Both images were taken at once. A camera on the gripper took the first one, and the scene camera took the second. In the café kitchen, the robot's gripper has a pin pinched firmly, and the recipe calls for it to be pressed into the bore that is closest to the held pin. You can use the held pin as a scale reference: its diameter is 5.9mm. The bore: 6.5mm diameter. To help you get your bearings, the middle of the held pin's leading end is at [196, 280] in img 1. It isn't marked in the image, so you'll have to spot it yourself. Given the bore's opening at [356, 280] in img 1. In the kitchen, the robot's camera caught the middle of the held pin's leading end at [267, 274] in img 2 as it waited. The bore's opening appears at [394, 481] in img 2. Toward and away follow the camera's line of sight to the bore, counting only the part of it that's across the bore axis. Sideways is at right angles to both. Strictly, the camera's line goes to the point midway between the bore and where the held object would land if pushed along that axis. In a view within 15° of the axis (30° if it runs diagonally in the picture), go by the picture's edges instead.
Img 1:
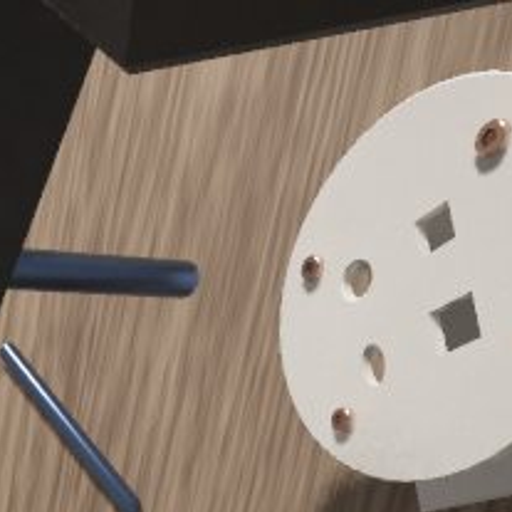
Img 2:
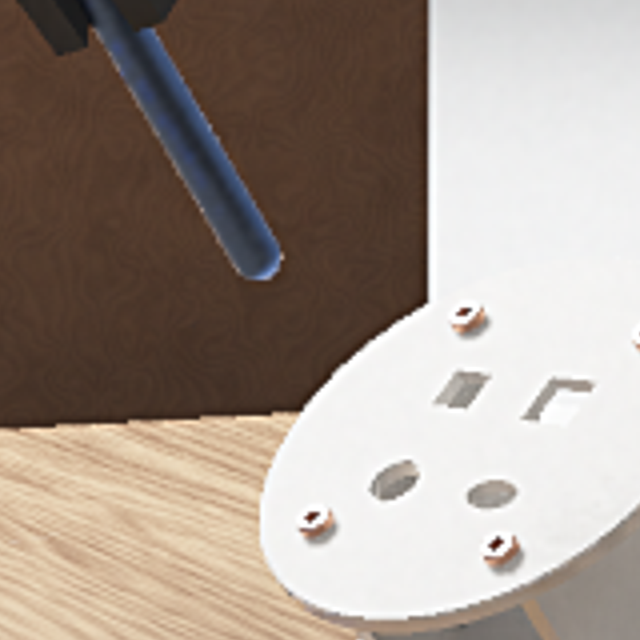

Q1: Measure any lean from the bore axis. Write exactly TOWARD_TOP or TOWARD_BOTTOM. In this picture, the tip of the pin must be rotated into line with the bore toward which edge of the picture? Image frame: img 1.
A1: TOWARD_TOP
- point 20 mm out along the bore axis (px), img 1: [267, 282]
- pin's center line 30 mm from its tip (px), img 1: [37, 270]
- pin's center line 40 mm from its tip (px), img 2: [110, 7]
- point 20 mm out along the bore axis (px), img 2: [322, 366]
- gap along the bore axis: 35.0 mm
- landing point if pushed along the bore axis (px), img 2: [395, 478]
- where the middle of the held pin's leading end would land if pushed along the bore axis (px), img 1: [357, 277]
